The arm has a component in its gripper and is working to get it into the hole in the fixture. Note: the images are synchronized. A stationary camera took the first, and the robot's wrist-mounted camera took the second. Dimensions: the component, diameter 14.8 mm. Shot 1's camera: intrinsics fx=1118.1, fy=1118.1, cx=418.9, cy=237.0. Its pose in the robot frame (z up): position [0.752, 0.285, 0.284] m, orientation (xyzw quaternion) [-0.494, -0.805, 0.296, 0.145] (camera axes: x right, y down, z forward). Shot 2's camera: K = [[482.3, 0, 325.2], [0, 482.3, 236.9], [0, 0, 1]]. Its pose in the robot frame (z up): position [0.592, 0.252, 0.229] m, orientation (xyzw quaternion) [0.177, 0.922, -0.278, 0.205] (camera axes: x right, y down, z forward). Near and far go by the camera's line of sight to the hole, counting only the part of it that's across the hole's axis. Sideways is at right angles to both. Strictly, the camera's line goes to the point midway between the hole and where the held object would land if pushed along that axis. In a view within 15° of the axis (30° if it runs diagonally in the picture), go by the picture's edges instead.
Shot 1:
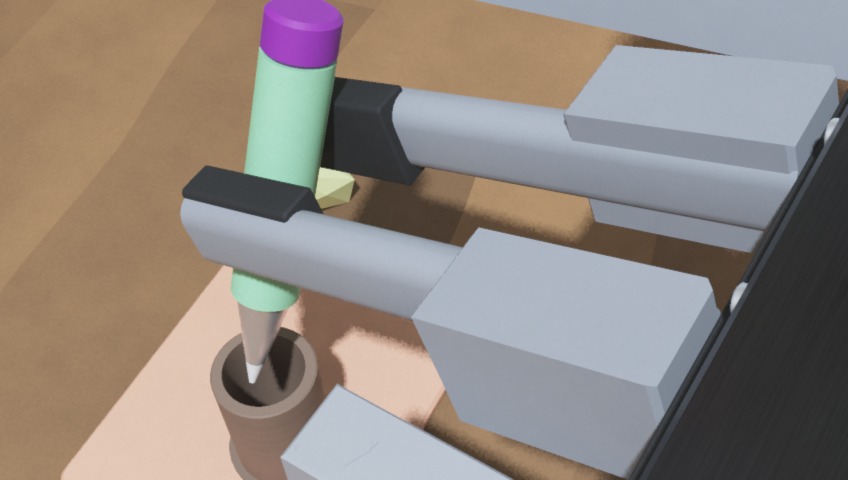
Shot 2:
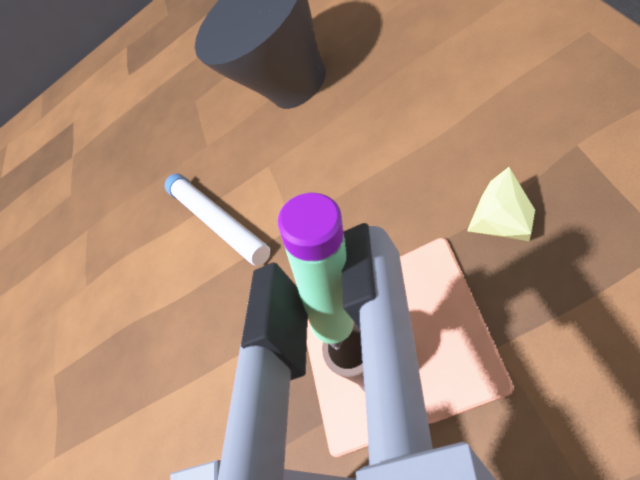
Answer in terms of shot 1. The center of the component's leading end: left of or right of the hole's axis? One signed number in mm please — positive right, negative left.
-3.2
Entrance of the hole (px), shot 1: [263, 369]
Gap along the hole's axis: 2.1 mm
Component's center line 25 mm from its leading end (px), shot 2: [332, 323]
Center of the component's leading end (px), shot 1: [252, 381]
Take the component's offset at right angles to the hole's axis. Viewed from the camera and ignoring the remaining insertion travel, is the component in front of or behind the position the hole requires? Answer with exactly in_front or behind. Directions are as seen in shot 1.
in_front
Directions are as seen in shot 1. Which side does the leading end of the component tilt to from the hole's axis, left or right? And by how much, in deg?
20° left
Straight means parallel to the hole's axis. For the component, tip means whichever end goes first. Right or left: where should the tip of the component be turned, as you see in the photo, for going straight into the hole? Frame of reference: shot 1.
right
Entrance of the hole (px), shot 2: [349, 343]
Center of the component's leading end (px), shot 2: [337, 347]
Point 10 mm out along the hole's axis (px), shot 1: [255, 346]
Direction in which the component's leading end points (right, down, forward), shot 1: [-0.19, 0.82, 0.54]
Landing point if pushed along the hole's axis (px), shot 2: [339, 349]
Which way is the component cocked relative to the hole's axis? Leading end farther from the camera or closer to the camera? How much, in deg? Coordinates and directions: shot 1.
13° closer
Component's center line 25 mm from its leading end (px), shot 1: [264, 293]
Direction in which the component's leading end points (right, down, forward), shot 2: [0.09, 0.52, 0.85]
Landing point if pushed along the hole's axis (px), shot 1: [253, 385]
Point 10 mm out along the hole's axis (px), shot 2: [338, 336]
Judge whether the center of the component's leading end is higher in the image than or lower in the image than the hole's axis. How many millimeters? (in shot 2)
3.7 mm lower
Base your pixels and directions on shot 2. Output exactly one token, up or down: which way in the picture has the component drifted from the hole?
down
